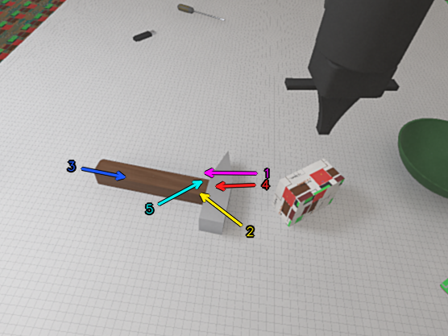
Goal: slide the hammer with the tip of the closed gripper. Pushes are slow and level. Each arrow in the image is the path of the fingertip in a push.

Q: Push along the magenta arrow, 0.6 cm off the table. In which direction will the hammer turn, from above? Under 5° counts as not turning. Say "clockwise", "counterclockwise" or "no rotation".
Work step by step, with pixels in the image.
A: The push goes from (255, 173) to (205, 172).
In the image, it goes mostly left.
The center of mass is at (212, 194).
The push's line passes above the center of mass.
Pushing left, above the center of mass, turns it counterclockwise.
Answer: counterclockwise
